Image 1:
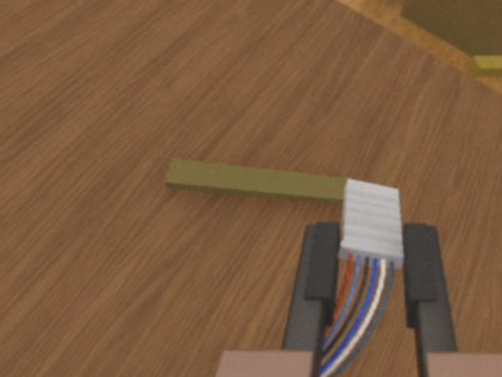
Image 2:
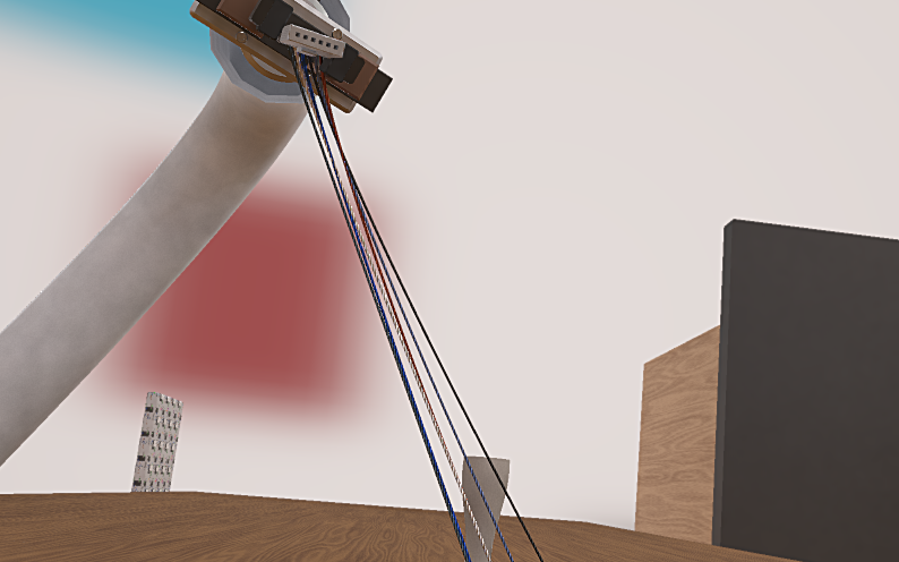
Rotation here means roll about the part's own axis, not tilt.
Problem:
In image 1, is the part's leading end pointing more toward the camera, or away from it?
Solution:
away

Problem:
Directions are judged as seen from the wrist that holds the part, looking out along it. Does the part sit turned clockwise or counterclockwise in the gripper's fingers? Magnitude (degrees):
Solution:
15° clockwise
